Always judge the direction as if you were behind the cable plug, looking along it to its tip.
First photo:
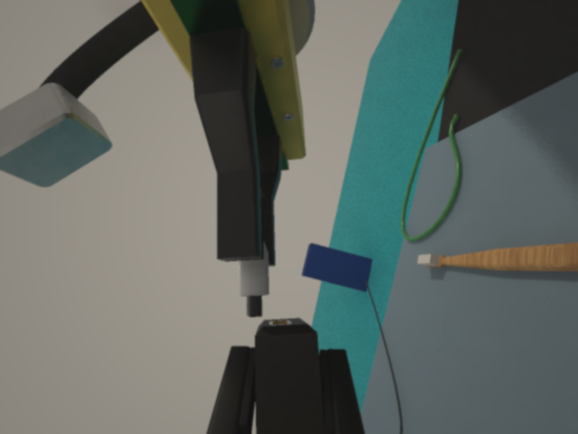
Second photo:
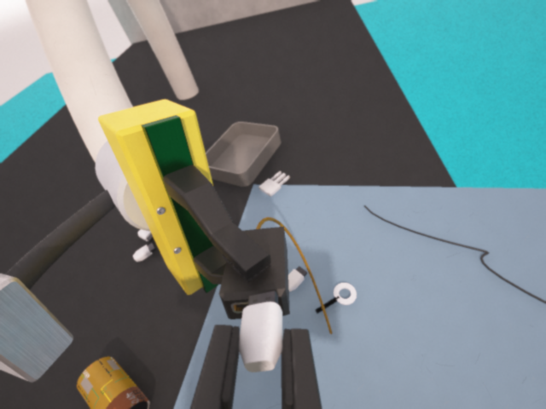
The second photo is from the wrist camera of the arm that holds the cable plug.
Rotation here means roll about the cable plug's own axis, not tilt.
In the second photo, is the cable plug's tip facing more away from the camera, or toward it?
away

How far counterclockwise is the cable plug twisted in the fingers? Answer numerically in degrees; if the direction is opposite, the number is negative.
21.1

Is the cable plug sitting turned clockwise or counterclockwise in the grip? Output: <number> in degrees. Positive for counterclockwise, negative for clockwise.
21.1
